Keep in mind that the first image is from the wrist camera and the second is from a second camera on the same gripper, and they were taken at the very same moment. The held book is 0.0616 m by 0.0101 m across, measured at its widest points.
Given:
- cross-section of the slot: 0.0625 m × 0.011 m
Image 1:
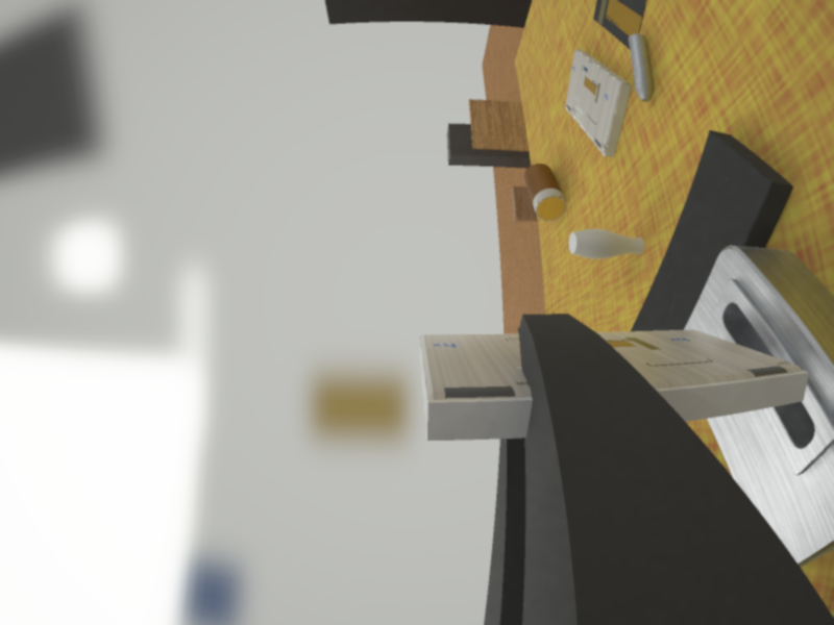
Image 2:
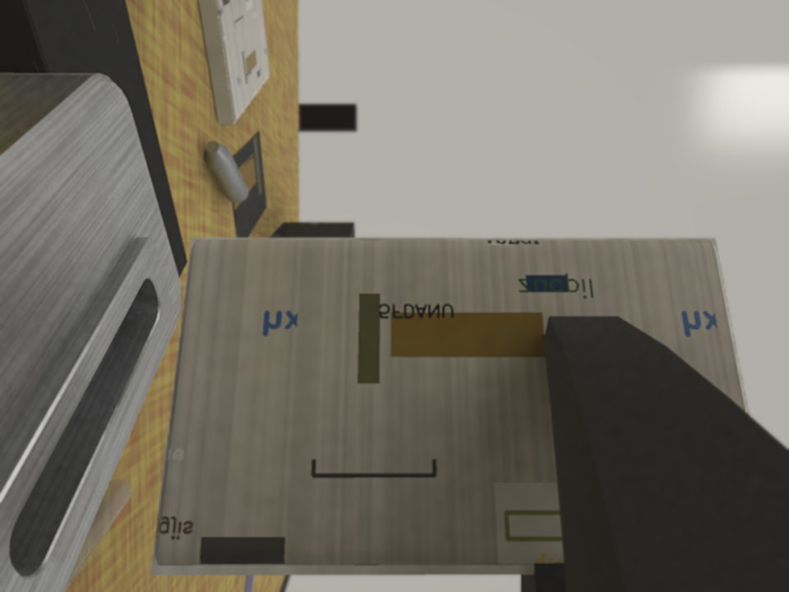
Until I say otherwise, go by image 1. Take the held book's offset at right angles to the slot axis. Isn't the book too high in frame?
Yes
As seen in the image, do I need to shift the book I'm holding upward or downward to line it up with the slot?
downward
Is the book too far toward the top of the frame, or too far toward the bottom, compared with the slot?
Too far toward the top
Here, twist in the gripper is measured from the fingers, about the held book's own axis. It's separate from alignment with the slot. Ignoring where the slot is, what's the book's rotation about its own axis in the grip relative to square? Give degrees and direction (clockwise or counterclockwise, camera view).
32.0° counterclockwise
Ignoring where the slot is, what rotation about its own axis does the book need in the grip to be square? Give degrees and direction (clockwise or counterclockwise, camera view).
32.0° clockwise
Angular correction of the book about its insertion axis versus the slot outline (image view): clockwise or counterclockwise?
clockwise
